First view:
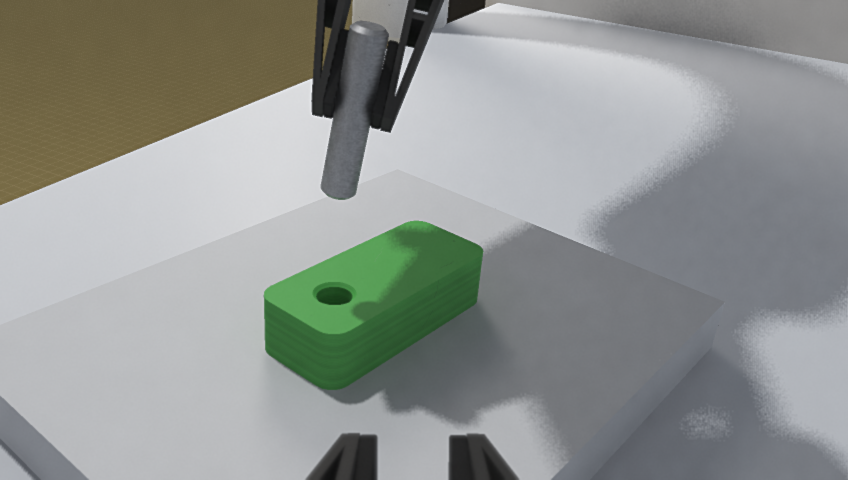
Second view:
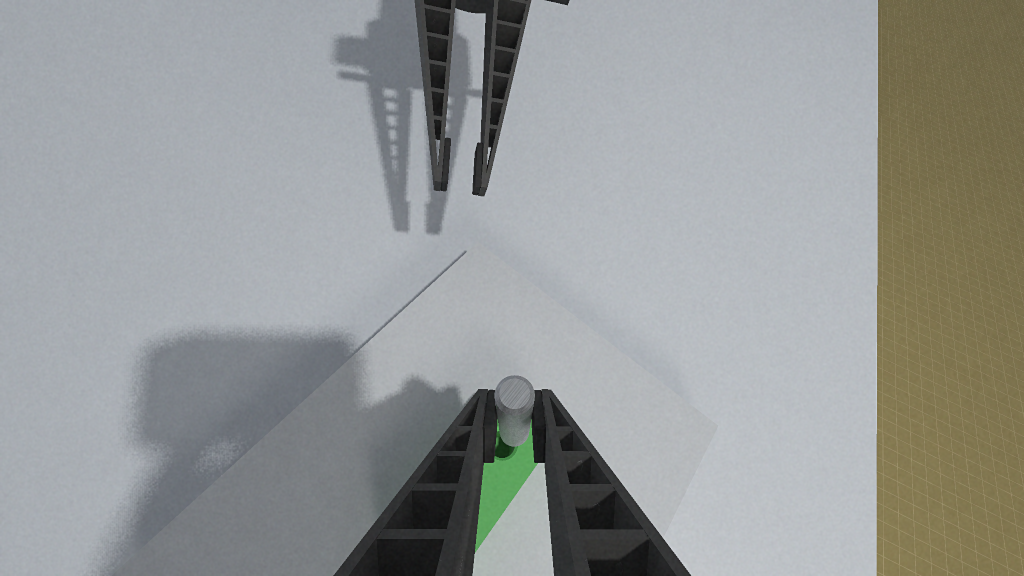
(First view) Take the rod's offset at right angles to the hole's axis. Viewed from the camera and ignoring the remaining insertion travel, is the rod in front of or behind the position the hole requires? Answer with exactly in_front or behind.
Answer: behind
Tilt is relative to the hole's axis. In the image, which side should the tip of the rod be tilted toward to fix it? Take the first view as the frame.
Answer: Right
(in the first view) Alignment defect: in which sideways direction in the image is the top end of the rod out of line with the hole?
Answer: Right
